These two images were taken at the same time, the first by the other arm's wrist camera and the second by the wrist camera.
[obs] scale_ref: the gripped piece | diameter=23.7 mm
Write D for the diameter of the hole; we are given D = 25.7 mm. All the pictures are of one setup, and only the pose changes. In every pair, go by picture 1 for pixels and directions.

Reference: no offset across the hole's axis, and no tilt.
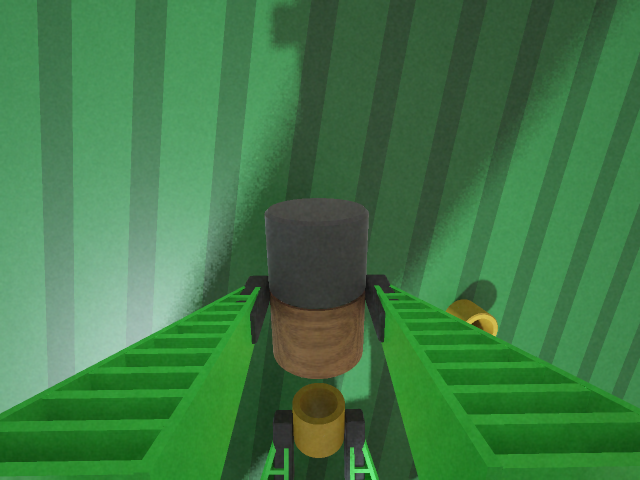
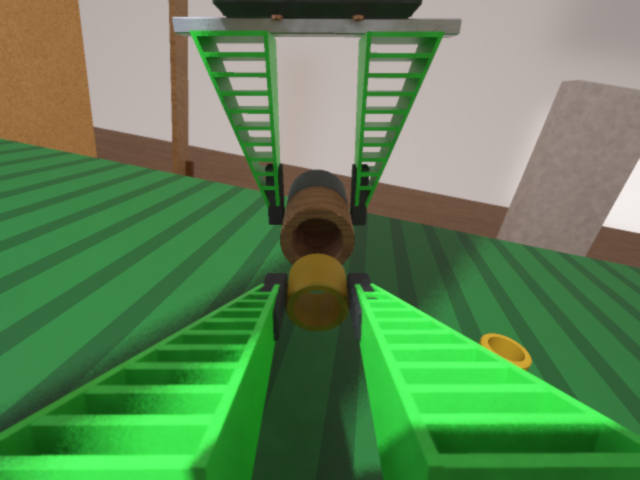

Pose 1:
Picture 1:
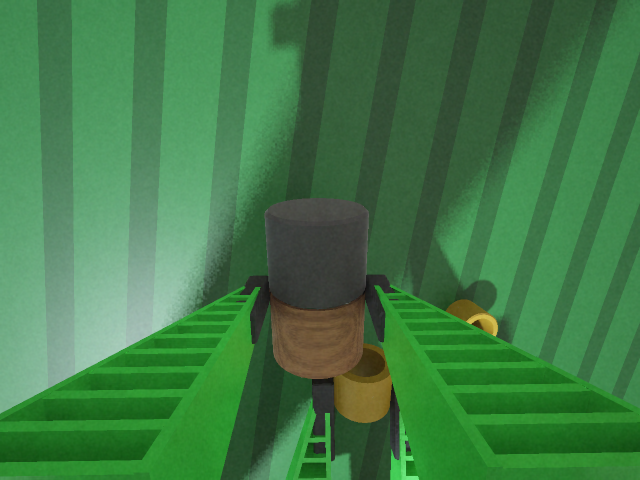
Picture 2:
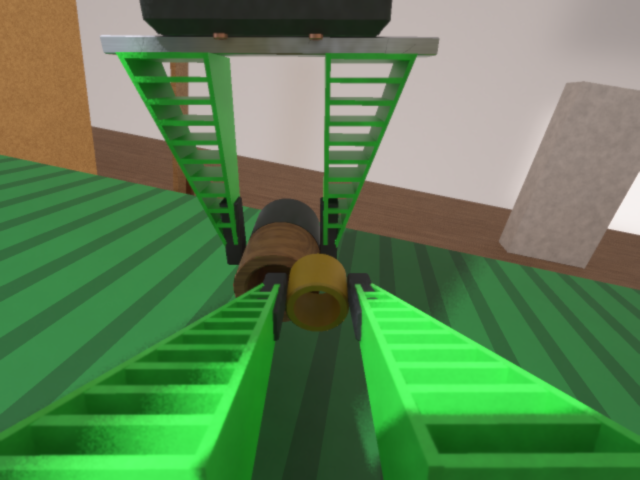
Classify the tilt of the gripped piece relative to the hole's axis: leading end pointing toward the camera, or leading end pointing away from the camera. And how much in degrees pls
0°
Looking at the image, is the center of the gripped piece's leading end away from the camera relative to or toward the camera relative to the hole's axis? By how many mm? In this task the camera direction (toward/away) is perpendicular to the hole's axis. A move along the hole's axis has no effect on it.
toward, 6.4 mm
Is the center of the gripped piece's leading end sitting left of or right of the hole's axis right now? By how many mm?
right, 18.6 mm
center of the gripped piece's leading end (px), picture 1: (363, 361)
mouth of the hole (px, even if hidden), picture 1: (318, 347)
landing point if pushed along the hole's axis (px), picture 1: (363, 359)
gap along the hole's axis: 1.0 mm

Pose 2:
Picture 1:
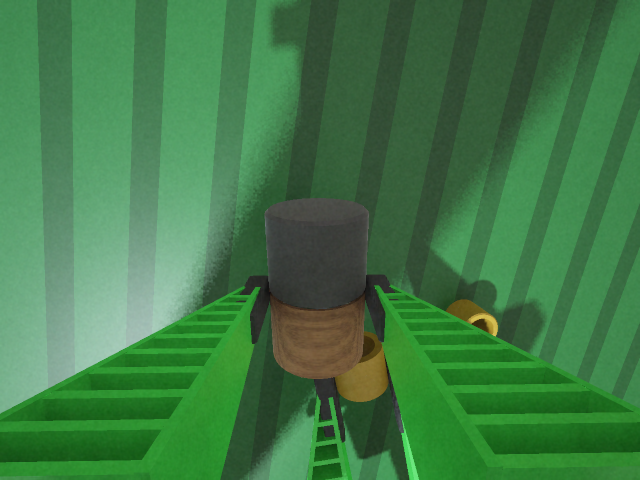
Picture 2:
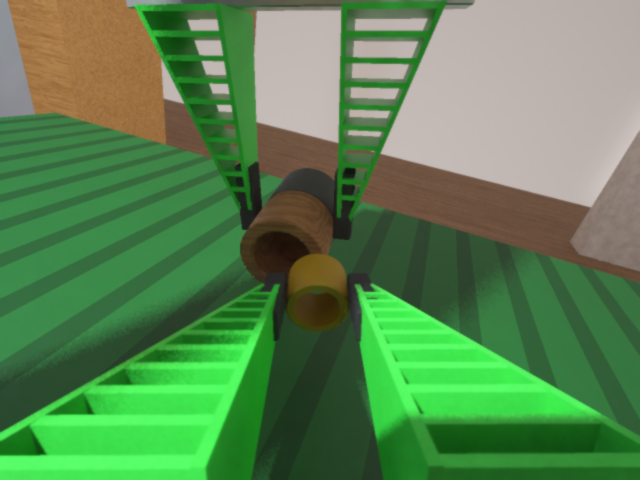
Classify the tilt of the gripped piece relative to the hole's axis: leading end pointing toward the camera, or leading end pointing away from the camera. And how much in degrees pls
away, 3°
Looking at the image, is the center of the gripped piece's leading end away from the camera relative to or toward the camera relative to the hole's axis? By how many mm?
away, 6.3 mm
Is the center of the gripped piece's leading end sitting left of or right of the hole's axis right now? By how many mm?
right, 16.0 mm
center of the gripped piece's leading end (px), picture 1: (355, 346)
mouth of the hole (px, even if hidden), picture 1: (318, 347)
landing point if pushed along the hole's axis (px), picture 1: (355, 339)
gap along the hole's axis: 3.5 mm
